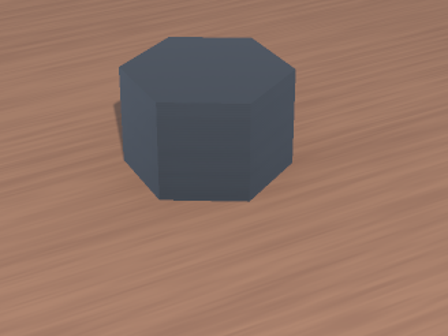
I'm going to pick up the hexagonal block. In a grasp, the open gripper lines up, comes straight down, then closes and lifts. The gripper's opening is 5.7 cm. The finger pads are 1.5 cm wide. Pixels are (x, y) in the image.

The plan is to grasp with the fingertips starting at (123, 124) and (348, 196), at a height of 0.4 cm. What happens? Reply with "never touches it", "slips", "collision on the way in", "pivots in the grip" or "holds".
holds
